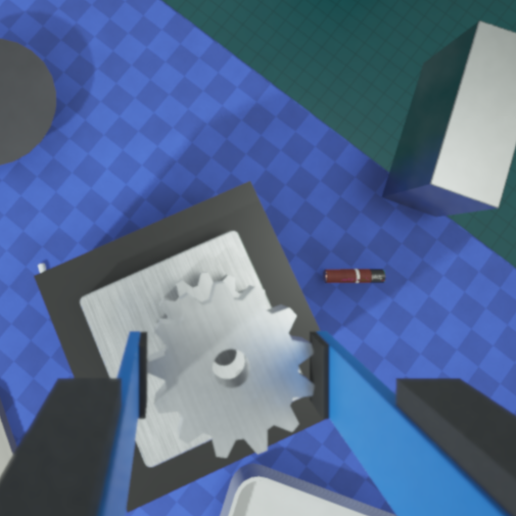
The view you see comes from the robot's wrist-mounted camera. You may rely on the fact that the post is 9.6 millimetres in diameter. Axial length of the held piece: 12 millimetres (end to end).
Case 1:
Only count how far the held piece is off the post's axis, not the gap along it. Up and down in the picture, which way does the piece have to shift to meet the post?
Up
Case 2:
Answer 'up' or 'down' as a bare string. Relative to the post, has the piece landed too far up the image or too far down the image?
down
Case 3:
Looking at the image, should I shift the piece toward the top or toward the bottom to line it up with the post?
Shift it toward the top of the image.
